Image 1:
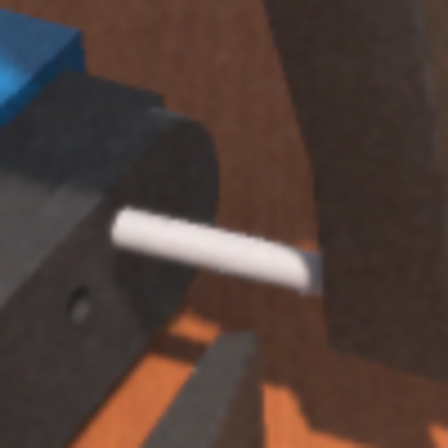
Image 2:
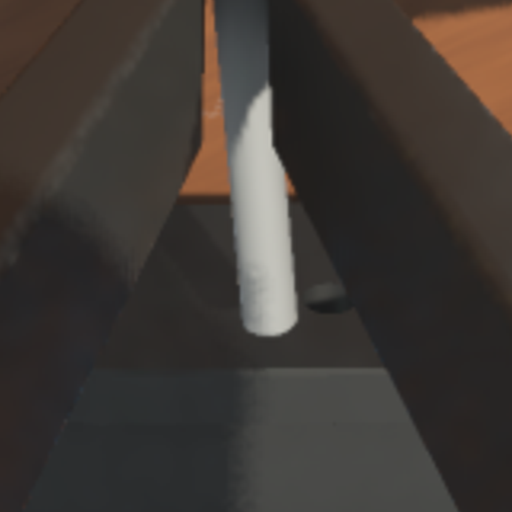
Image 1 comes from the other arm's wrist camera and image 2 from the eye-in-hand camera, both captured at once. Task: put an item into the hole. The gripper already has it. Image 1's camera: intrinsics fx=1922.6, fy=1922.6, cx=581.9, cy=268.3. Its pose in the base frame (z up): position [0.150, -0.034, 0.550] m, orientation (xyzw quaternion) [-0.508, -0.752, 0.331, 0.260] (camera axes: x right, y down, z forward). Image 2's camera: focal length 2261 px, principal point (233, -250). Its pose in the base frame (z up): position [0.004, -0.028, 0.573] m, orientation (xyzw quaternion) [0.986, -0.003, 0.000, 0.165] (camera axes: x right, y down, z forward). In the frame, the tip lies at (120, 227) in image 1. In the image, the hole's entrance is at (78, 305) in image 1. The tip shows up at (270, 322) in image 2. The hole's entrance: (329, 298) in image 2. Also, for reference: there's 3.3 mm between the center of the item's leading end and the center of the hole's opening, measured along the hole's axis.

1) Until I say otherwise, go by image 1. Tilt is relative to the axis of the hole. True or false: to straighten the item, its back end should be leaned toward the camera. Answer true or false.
true
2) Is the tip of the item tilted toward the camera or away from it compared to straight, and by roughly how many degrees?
Toward the camera, 3°
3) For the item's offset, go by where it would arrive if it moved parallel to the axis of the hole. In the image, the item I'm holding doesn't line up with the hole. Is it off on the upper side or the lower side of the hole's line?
upper
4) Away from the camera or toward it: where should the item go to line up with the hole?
Away from it
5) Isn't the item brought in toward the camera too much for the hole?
Yes
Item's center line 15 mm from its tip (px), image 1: (242, 256)
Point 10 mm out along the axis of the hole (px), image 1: (155, 328)
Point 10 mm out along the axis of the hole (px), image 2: (330, 199)
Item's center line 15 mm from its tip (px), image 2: (256, 165)
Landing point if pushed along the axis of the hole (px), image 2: (270, 355)
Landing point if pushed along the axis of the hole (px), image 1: (95, 220)
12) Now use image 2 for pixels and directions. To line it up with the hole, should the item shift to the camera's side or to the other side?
the other side
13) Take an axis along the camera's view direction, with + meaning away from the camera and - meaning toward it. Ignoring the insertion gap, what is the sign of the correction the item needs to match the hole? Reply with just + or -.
+
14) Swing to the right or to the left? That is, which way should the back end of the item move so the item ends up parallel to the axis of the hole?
Right
